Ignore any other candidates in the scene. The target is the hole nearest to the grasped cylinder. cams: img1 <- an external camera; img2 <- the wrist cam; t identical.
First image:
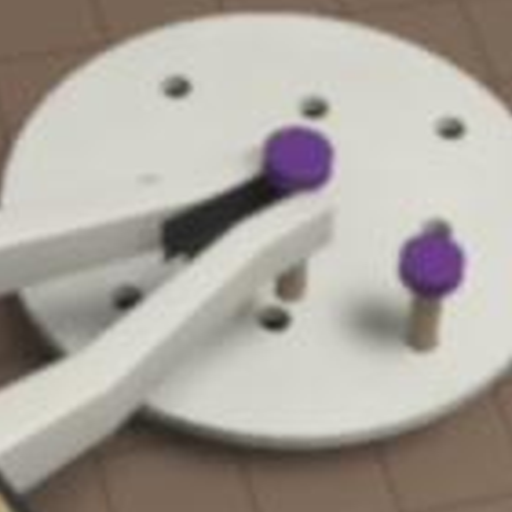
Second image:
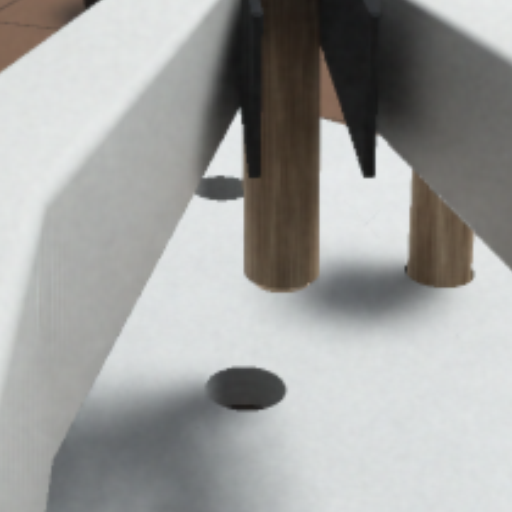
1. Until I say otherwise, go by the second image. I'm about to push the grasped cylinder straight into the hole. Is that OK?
Not yet. Shift the grasped cylinder 3.9 mm left and 1.8 mm toward the camera. Then guide it straight in.
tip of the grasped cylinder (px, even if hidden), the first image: (289, 293)
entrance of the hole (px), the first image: (274, 319)
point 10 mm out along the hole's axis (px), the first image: (275, 294)
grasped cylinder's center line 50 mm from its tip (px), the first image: (298, 151)
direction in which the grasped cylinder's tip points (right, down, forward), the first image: [-0.11, 0.52, 0.85]
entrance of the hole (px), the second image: (245, 388)
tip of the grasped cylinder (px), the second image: (281, 280)
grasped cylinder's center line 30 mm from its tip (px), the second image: (281, 31)
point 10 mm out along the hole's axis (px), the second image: (246, 310)
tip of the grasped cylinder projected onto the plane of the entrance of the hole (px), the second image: (279, 381)
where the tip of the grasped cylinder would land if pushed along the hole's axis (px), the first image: (287, 326)
